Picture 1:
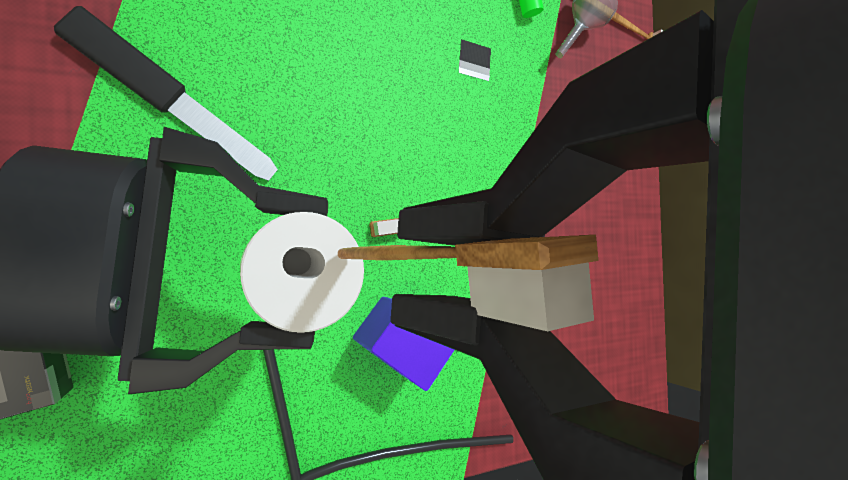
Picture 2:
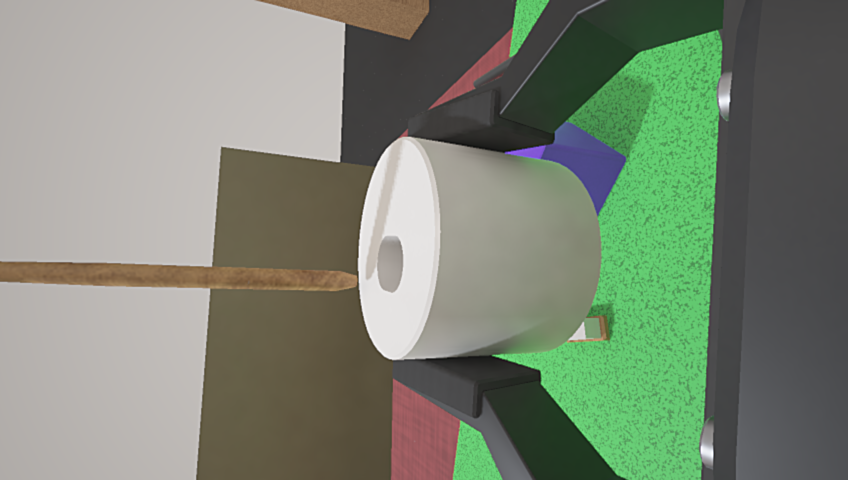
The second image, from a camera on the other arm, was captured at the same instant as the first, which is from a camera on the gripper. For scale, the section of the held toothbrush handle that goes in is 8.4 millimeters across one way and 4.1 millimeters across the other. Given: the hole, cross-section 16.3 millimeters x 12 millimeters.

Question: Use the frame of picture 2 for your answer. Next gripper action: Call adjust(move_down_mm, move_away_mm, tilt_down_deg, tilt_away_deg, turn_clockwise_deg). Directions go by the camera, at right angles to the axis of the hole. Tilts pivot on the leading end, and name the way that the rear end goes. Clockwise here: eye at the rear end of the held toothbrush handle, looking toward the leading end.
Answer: adjust(-4.4, -15.4, 0, -2, 12)

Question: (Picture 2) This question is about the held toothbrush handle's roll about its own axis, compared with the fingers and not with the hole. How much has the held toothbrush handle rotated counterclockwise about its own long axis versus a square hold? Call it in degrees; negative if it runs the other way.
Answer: +11

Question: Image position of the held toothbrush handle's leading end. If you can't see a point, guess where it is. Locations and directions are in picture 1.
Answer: (345, 252)

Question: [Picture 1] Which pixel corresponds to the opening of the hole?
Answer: (304, 262)

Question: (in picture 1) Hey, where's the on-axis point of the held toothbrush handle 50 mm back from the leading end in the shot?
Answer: (389, 252)

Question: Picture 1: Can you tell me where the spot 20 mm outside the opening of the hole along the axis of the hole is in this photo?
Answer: (312, 263)

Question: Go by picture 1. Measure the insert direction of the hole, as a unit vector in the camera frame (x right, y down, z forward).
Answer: [-0.39, 0.03, 0.92]

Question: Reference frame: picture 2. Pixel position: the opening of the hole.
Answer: (389, 263)

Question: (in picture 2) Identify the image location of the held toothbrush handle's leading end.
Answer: (354, 281)

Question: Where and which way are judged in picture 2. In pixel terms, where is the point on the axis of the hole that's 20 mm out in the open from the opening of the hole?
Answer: (292, 258)

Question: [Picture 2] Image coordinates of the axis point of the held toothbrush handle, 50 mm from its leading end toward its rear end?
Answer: (107, 274)

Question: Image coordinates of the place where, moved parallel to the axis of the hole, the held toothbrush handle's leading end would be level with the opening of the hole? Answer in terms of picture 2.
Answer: (366, 281)

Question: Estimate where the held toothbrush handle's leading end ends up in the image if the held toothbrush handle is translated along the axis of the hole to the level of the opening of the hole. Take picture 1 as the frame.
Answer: (343, 253)
